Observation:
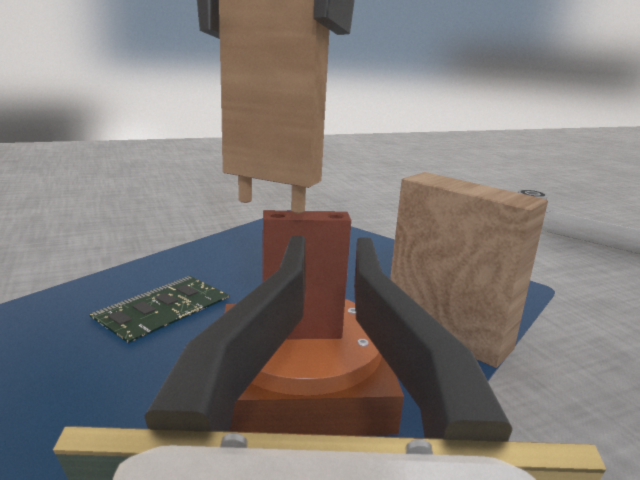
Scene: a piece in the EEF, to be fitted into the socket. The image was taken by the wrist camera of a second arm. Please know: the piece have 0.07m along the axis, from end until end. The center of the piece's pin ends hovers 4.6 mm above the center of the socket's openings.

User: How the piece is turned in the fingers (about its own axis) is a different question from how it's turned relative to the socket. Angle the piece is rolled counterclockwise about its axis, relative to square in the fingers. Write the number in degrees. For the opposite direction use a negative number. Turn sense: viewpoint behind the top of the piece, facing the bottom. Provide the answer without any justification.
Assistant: -1
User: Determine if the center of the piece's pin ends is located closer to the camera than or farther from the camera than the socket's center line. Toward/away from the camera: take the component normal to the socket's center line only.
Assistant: Closer
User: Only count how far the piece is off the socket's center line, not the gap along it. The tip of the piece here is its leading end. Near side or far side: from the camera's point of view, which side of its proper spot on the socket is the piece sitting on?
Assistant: Near side
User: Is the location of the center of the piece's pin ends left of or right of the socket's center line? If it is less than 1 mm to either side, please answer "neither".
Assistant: Left
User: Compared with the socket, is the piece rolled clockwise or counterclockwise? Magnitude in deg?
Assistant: 30 degrees clockwise
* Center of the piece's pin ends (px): (271, 206)
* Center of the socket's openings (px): (306, 215)
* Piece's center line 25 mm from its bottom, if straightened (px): (272, 138)
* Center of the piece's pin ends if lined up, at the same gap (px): (307, 203)
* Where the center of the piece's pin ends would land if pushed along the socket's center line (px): (270, 218)
